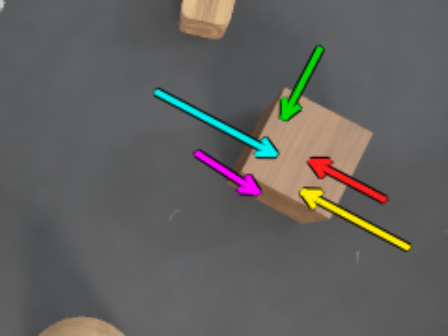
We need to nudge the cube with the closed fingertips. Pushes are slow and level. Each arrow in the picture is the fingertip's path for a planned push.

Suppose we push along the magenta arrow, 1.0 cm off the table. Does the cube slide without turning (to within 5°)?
No
